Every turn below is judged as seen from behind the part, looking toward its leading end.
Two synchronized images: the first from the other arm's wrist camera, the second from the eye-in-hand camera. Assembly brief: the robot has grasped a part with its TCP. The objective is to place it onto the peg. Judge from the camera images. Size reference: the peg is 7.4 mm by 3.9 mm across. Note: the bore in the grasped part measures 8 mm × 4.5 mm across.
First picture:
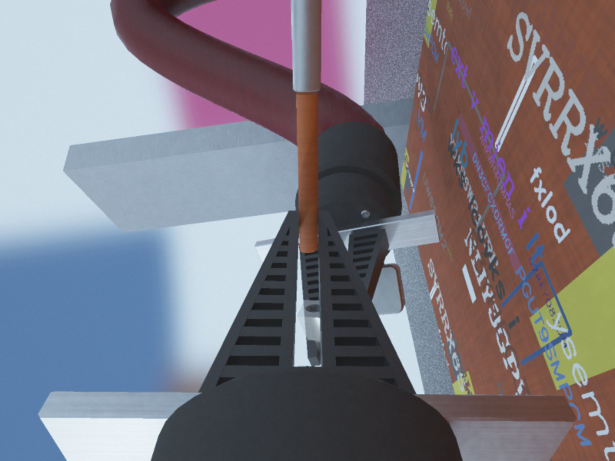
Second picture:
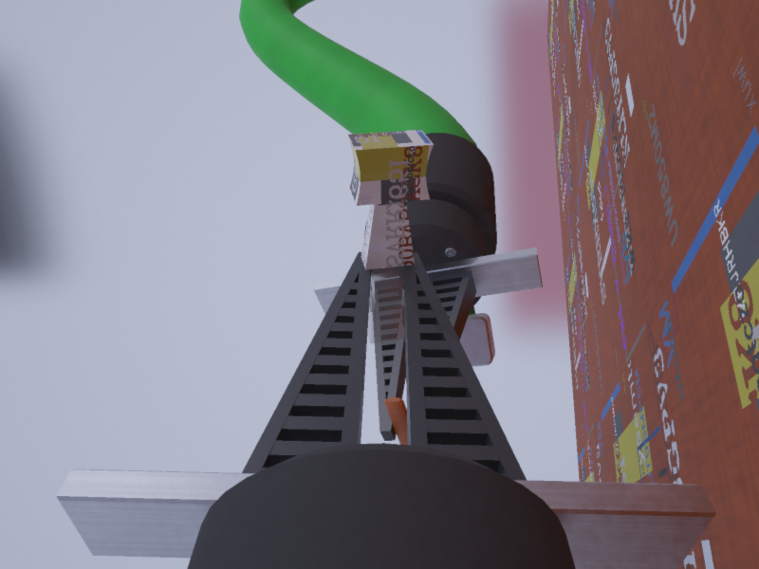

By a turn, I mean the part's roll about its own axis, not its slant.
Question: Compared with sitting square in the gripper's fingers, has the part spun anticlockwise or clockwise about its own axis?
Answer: anticlockwise
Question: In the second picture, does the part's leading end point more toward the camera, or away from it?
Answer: away
